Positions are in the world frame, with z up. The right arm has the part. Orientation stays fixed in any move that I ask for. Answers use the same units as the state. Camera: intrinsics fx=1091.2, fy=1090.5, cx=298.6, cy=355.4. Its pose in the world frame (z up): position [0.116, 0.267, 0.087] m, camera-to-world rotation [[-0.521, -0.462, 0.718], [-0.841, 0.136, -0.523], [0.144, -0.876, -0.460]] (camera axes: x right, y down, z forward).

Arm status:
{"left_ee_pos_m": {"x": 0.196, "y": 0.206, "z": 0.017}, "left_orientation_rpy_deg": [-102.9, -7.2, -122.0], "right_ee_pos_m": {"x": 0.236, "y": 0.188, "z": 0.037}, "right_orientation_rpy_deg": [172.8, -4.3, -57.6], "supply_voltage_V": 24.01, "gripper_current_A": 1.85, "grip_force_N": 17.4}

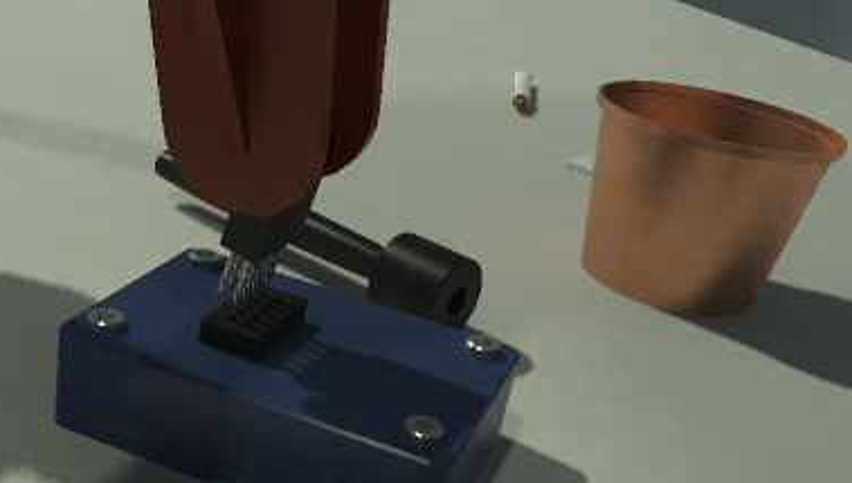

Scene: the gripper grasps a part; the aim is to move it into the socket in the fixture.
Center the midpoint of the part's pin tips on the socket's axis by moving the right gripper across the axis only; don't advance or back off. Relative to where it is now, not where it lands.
{"x": -0.002, "y": -0.001, "z": 0.000}

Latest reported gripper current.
1.85 A
